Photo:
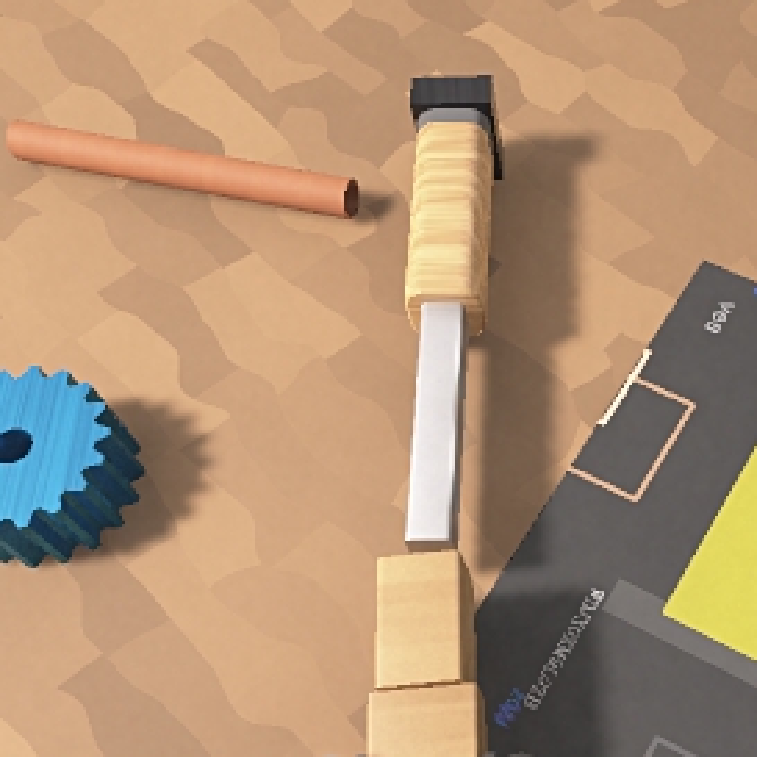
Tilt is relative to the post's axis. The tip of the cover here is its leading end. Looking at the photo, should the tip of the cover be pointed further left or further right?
It should be pointed further right.
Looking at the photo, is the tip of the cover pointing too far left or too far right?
It's pointing too far left.
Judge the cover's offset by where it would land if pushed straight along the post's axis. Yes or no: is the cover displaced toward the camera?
Yes
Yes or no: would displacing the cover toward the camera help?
No
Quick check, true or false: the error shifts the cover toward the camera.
True
